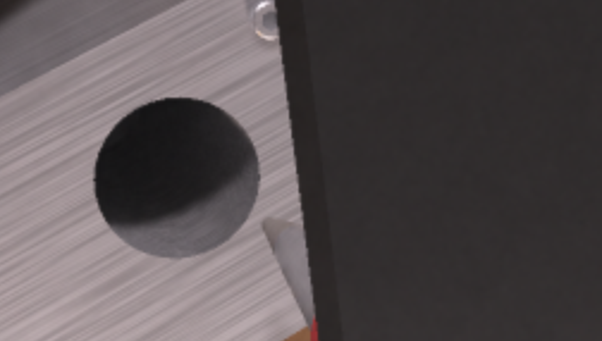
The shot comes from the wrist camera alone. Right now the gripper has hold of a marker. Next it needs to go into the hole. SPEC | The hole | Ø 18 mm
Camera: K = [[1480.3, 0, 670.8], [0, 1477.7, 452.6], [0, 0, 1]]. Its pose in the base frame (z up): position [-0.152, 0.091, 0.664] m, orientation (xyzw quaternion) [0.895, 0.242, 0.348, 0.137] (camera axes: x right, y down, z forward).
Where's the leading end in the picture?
[269, 224]
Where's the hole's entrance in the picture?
[179, 179]
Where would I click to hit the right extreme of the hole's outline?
[259, 164]
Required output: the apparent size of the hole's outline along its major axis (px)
167 px
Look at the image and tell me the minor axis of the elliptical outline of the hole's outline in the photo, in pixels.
159 px
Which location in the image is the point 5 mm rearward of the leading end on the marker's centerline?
[286, 238]
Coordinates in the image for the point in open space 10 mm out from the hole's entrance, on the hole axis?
[209, 206]
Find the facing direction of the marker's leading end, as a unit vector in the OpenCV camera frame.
[-0.56, -0.41, 0.72]
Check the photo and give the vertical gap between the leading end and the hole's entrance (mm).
11.4 mm
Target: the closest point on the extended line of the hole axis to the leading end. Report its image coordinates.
[214, 210]
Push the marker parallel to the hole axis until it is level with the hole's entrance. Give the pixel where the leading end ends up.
[232, 193]
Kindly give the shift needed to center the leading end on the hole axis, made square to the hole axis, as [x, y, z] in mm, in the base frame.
[-6.0, -1.4, 0.0]
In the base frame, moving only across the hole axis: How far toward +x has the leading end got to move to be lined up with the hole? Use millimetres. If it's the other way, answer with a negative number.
-6.0
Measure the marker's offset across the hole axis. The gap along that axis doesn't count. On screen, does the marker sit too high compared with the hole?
No
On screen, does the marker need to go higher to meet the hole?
Yes
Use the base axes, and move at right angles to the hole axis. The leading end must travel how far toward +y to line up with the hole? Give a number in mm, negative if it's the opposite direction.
-1.4
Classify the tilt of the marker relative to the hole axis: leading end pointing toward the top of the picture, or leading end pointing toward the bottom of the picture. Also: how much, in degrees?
0°
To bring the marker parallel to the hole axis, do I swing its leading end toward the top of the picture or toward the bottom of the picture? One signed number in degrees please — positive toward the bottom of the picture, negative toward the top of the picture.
0
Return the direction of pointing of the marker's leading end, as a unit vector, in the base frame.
[0.00, 0.00, -1.00]
